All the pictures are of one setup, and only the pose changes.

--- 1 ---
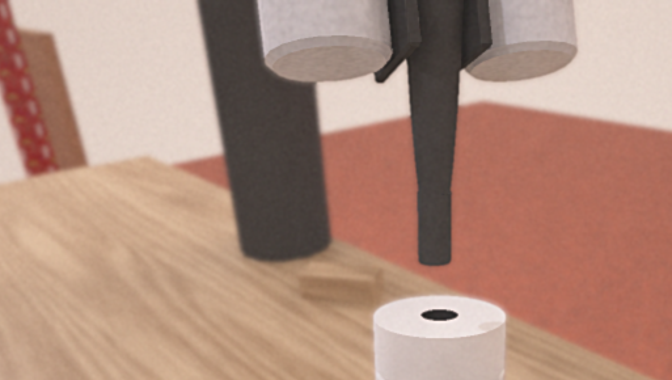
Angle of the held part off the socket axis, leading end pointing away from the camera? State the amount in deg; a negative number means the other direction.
2
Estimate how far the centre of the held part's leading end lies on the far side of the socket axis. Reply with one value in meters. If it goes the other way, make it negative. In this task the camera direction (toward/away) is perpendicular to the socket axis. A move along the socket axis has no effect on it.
0.0012
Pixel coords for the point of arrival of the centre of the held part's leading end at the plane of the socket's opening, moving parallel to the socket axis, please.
(434, 311)

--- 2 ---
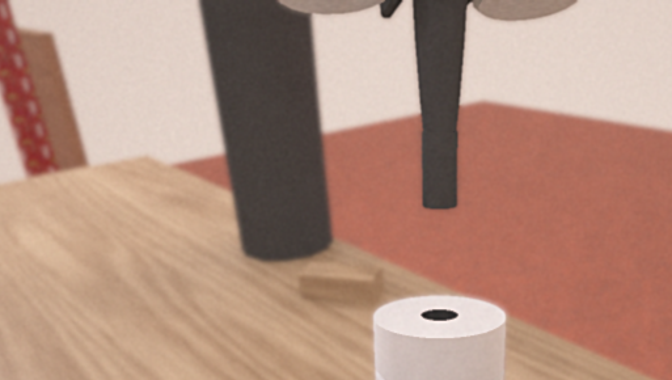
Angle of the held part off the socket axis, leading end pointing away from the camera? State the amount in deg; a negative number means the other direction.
0
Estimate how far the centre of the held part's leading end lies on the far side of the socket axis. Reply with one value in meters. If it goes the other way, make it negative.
0.0000
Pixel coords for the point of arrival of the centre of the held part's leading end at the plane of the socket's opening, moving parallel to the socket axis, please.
(439, 314)

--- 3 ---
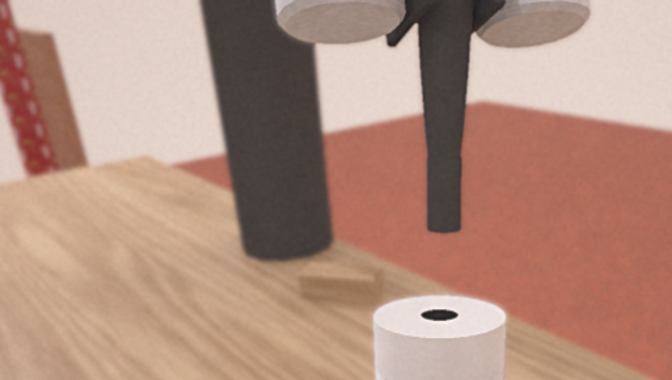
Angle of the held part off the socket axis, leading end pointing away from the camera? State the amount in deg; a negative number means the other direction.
0
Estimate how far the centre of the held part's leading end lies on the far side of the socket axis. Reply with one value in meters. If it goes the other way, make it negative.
0.0010
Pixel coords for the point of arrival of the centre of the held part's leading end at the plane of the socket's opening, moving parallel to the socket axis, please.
(443, 312)
